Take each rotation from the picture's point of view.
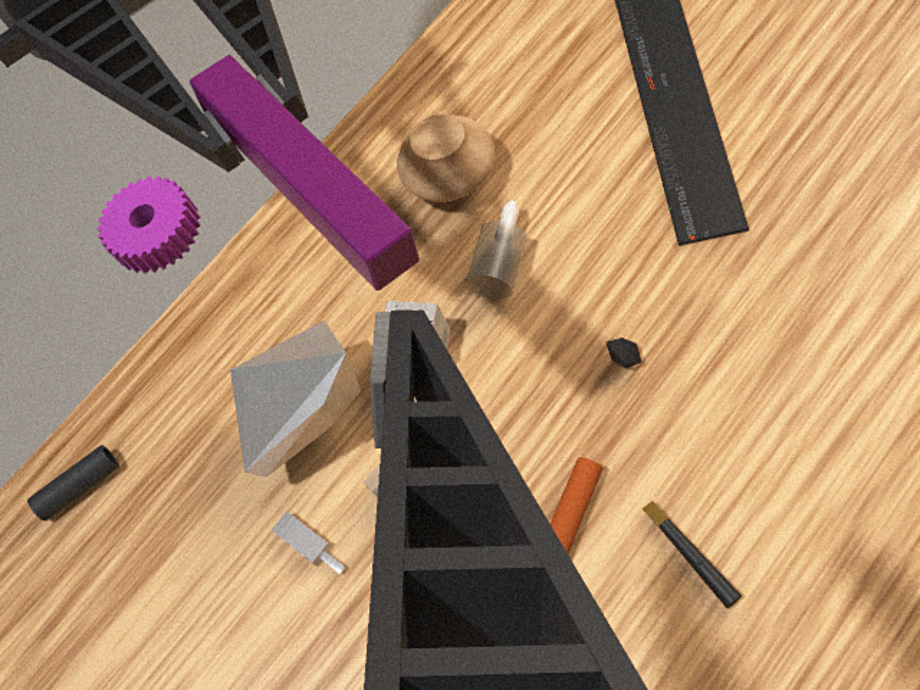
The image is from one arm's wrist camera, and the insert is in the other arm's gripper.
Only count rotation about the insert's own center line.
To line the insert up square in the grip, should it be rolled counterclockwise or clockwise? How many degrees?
Counterclockwise, 7°
